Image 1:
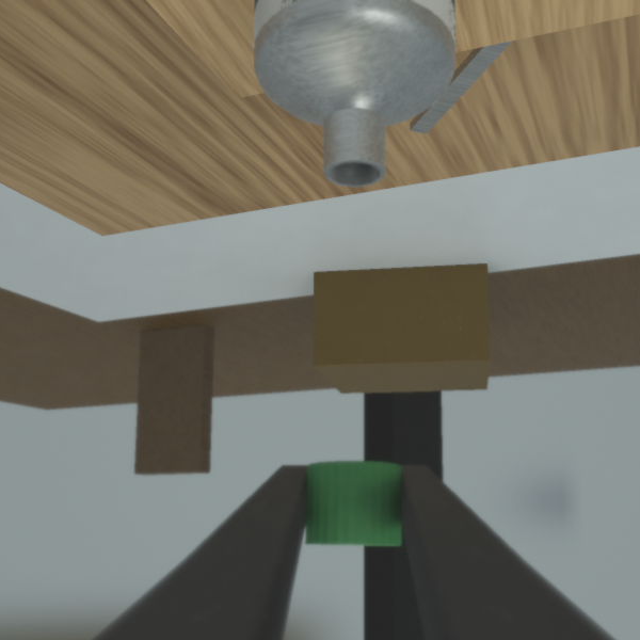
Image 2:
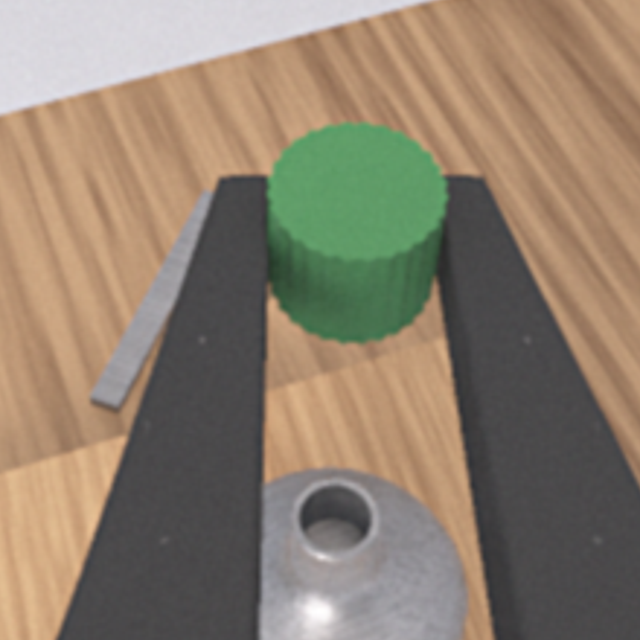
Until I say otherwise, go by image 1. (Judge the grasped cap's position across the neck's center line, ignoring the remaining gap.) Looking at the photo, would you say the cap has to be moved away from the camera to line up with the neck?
Yes
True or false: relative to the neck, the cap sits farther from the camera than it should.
False
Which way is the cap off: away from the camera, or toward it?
toward
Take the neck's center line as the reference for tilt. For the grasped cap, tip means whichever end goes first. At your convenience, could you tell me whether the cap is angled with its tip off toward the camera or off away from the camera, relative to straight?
Away
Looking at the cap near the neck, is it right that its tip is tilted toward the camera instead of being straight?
No
